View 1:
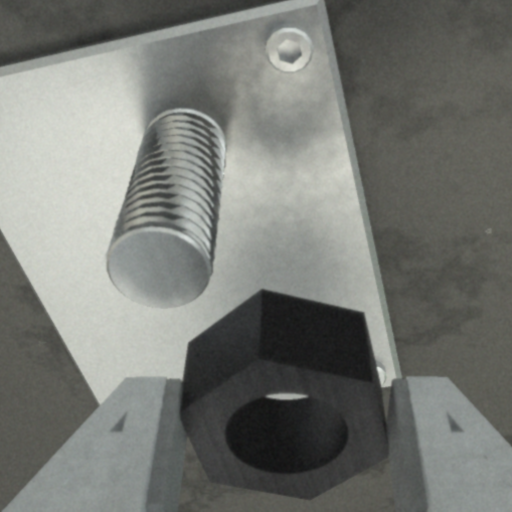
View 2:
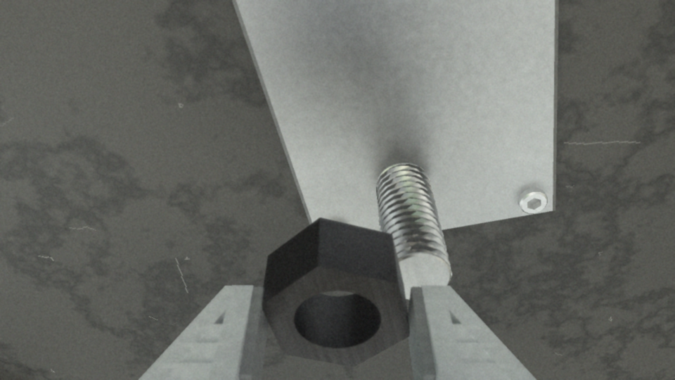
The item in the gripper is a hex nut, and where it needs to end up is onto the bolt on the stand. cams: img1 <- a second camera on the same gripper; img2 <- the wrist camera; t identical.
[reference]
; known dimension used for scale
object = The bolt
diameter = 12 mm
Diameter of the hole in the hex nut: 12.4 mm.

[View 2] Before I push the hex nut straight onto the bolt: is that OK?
Not yet. Move the hex nut 13 mm right and 10 mm farther from the camera. Then guide it straight on.
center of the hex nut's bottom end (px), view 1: [286, 361]
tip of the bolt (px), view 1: [158, 271]
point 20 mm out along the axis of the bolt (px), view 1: [128, 412]
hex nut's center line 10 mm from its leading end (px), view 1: [286, 434]
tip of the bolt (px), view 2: [418, 278]
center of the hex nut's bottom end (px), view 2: [337, 269]
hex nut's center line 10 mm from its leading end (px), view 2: [337, 319]
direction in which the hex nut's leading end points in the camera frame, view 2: [0.00, -0.60, 0.80]
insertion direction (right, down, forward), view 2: [0.00, -0.60, 0.80]
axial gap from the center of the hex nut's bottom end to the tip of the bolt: 6 mm
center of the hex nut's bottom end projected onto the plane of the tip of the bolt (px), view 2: [337, 244]
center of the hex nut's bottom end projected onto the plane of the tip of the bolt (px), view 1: [286, 325]
